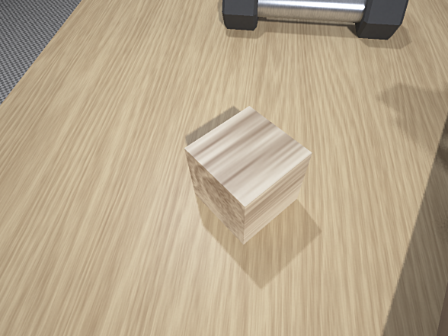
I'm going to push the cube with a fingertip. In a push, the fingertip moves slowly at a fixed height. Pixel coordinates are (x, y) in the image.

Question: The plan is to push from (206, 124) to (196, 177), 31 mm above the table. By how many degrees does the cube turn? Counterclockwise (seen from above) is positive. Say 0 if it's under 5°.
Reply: 28
